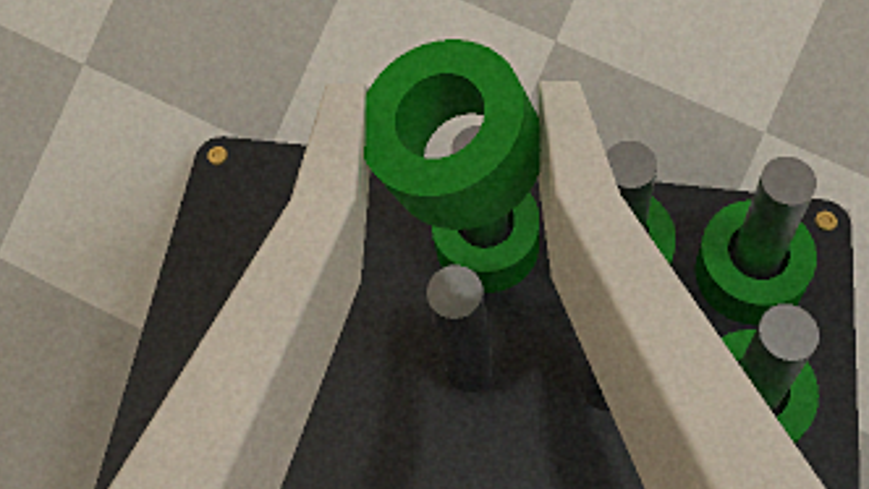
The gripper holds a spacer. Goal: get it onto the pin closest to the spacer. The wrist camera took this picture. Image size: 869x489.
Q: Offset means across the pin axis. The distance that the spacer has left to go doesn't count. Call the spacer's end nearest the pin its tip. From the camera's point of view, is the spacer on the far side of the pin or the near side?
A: The far side

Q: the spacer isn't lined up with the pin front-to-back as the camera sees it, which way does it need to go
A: forward, toward the camera

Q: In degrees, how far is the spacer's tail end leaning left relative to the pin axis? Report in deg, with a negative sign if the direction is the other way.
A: 13

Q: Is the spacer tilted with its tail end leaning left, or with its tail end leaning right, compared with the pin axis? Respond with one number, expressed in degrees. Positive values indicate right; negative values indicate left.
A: -13

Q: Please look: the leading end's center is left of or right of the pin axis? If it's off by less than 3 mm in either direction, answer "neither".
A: right

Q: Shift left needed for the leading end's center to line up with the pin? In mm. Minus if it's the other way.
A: 4.9
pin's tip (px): [454, 291]
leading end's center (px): [466, 153]
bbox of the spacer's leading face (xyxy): [389, 81, 545, 230]
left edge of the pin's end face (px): [427, 296]
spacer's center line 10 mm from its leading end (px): [444, 122]
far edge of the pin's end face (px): [450, 265]
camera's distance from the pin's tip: 19.2 cm
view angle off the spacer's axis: 30°
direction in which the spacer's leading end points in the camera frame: [0.29, 0.46, 0.84]
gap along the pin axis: 43.2 mm
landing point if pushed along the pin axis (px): [480, 271]
